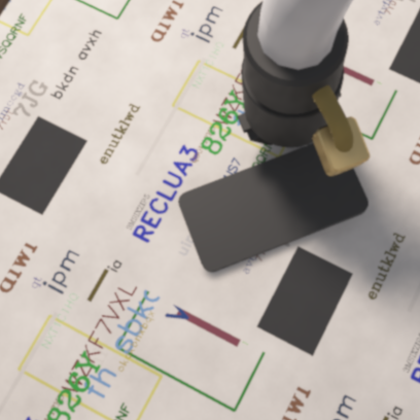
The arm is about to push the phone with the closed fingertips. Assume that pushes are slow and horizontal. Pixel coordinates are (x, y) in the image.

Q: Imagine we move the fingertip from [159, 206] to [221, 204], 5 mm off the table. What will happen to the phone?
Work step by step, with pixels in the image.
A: In the image, it goes mostly right.
The center of mass is at [273, 203].
The push's line passes through the center of mass.
Pushing right, through the center of mass, slides it with almost no turn.
Answer: It slides along with almost no turn.
